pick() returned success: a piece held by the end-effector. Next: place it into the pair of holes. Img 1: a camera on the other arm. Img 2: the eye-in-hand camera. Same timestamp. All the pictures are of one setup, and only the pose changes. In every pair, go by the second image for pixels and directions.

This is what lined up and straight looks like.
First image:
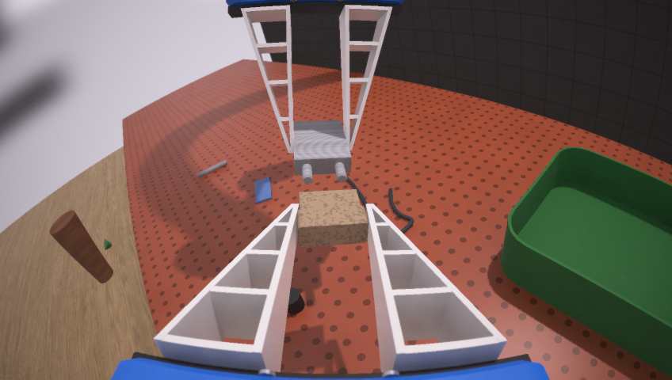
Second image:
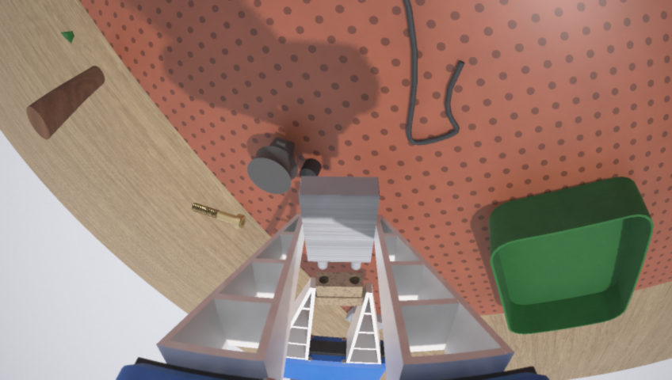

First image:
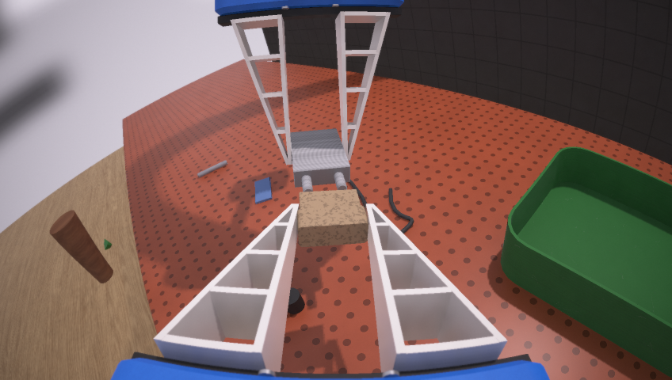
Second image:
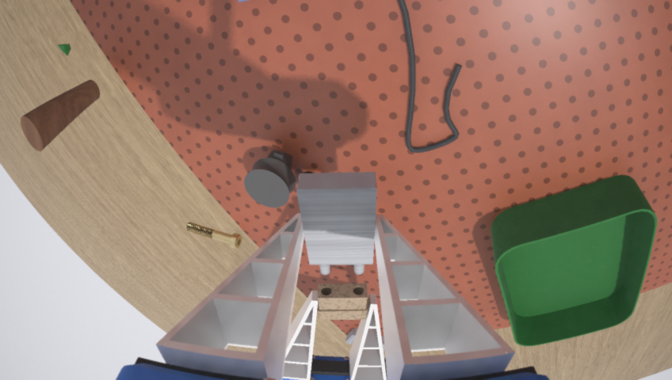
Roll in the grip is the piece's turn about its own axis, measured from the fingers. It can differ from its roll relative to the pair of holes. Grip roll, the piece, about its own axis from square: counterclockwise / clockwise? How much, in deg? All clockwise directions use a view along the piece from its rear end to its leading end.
0°
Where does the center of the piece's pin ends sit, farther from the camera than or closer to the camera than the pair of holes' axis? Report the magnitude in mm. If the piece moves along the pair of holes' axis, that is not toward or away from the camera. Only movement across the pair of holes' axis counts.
Farther, 5.8 mm
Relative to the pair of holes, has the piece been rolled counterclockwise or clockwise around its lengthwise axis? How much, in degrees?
Clockwise, 2°
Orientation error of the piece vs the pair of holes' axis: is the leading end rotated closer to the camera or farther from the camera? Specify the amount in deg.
Closer, 1°
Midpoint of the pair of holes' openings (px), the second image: (342, 290)
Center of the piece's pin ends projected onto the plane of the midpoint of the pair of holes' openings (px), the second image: (342, 283)
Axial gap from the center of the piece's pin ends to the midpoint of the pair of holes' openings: 15.6 mm

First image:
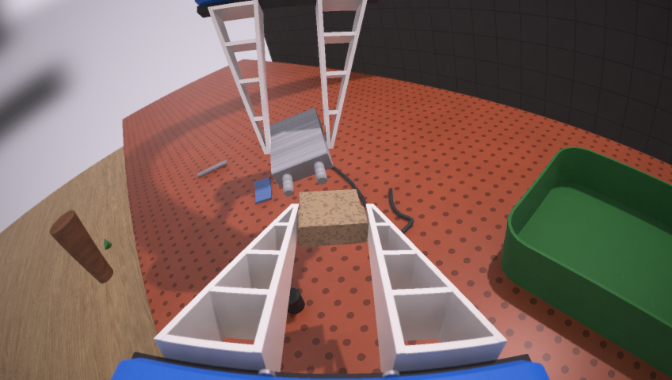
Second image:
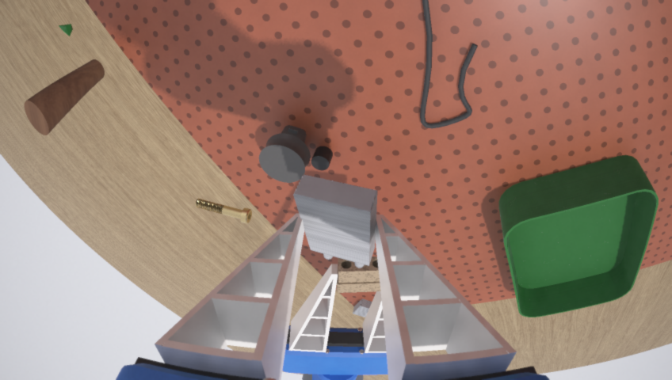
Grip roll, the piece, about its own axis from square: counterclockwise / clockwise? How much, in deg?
Clockwise, 17°
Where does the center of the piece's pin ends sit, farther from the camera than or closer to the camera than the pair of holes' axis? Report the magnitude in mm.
Closer, 3.4 mm
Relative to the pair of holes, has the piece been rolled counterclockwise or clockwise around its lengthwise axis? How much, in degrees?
Clockwise, 20°
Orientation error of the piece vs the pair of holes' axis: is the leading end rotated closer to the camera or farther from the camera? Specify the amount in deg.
Farther, 7°
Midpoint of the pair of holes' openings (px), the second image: (361, 263)
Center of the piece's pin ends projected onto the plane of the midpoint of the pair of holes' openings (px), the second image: (343, 266)
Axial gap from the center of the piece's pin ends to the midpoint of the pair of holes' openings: 9.8 mm
